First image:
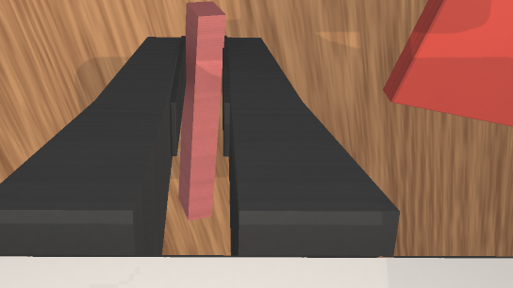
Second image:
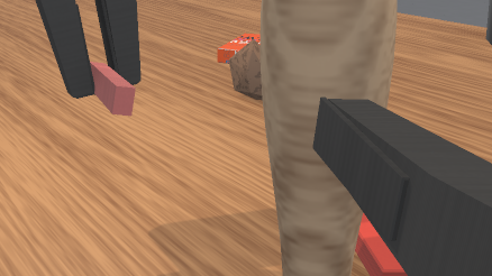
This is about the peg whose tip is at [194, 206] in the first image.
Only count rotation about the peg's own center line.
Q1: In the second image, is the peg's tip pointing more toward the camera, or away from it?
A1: Toward

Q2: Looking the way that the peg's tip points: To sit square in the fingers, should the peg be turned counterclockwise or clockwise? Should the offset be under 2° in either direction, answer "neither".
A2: Clockwise
